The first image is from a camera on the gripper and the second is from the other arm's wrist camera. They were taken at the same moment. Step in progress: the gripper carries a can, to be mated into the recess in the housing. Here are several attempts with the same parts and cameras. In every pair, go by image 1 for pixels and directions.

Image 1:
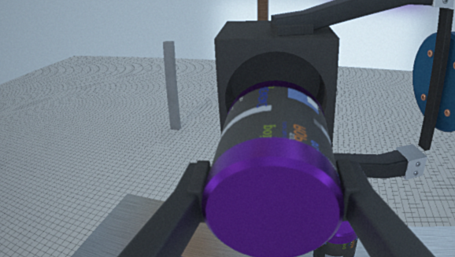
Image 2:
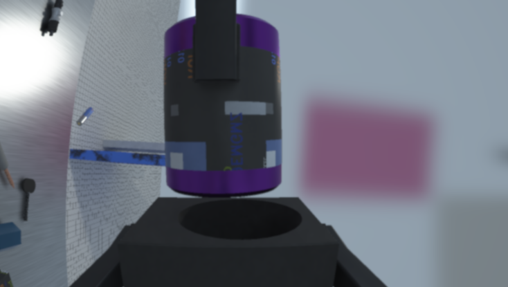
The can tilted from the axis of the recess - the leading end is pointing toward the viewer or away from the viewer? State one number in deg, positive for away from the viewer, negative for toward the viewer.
-1

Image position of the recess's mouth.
(276, 101)

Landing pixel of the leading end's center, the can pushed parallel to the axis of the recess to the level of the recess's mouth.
(275, 112)

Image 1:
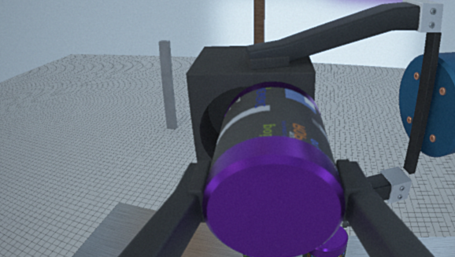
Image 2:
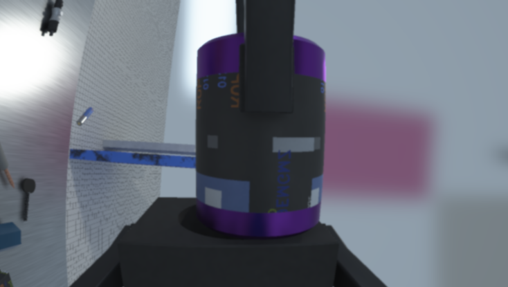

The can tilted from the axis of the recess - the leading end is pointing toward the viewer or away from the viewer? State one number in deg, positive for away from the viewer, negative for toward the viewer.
1

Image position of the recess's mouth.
(251, 134)

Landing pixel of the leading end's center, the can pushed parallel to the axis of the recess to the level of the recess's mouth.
(272, 123)

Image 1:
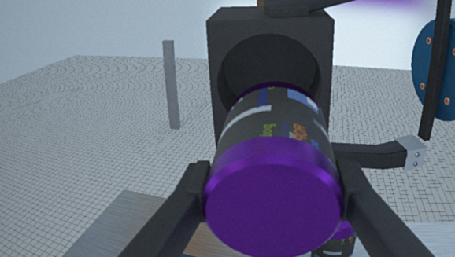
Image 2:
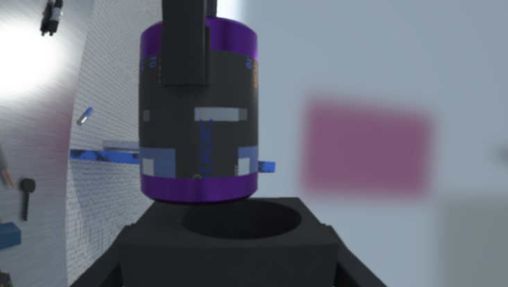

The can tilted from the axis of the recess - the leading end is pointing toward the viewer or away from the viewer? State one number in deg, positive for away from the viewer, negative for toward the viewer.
0

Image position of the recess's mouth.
(269, 85)

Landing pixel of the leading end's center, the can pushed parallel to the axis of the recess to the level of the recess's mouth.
(275, 115)

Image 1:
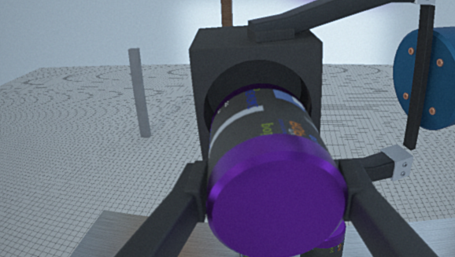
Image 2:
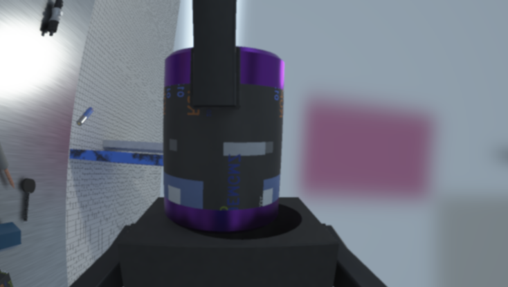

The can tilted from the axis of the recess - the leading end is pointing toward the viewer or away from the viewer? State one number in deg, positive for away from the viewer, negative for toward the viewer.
1

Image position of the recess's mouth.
(258, 112)

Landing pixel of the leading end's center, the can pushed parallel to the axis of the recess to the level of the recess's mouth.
(259, 126)

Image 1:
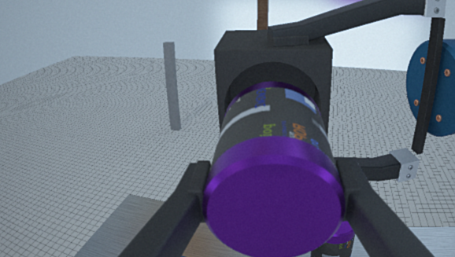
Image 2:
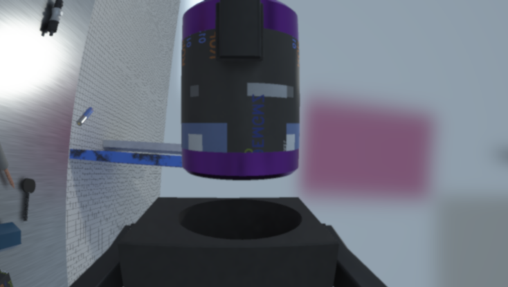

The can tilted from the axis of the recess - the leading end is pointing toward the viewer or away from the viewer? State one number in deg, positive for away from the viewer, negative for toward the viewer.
0

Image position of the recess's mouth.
(272, 108)

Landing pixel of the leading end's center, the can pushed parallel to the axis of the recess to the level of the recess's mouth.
(272, 108)
